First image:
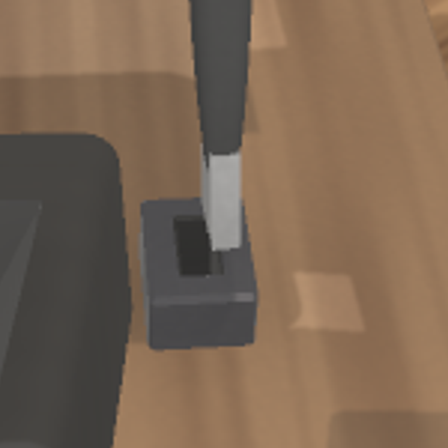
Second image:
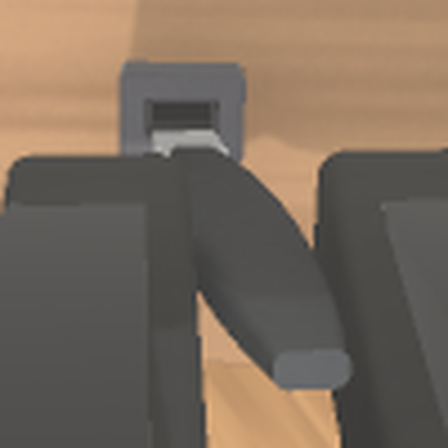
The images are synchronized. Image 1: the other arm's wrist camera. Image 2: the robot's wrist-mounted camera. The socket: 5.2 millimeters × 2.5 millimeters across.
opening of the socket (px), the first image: (198, 244)
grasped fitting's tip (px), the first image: (221, 229)
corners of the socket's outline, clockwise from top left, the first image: (176, 218), (212, 216), (220, 272), (182, 274)
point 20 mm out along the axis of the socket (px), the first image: (209, 6)
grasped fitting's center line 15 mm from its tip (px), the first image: (219, 38)
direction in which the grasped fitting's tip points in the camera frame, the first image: [-0.01, 0.84, 0.54]
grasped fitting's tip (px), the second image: (182, 142)
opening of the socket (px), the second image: (181, 119)
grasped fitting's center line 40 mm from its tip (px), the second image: (285, 323)
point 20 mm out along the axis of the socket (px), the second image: (182, 192)
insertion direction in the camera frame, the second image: [0.06, -0.22, 0.97]
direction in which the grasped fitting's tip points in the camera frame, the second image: [-0.06, -0.18, 0.98]
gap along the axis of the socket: 1.2 mm
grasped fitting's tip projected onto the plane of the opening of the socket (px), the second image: (182, 138)
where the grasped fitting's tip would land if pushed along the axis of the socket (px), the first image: (220, 242)
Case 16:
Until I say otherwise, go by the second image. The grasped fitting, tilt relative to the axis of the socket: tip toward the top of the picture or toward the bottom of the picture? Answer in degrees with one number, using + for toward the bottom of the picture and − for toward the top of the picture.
2
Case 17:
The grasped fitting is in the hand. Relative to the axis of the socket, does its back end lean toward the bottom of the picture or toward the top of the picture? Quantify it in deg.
up, 2°
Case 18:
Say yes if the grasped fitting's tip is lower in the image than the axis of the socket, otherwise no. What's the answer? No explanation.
yes
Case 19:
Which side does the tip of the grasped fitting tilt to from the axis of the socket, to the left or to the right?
left
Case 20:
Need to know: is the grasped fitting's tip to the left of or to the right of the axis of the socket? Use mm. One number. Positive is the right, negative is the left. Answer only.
0.1
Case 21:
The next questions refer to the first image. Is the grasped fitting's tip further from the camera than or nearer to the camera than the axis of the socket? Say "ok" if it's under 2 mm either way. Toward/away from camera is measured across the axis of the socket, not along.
ok
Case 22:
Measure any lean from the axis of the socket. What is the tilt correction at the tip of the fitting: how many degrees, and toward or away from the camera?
6° away from the camera
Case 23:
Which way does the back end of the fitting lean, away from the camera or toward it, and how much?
Away from the camera, 6 degrees.
